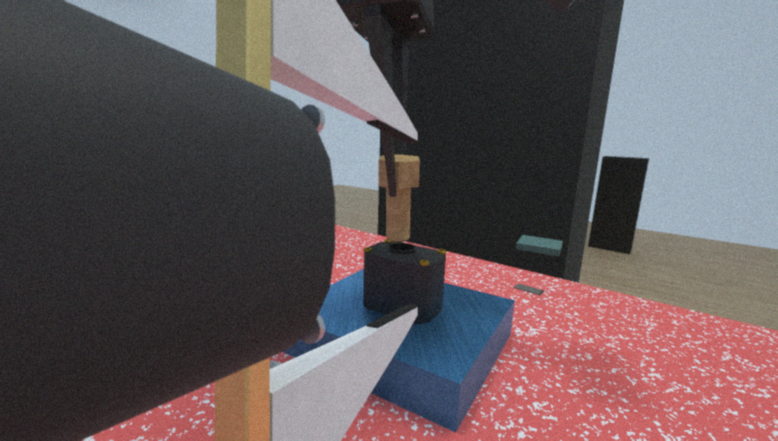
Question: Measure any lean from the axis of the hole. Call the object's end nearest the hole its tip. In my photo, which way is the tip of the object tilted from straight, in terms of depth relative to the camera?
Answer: Away from the camera
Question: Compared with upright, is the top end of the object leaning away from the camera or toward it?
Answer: toward
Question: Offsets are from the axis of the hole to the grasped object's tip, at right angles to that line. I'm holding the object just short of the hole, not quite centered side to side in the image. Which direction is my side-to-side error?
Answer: Leftward.
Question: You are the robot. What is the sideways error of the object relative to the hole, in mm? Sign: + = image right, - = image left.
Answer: -3.8 mm
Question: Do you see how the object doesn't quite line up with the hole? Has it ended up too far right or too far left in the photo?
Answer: It's ended up too far left.
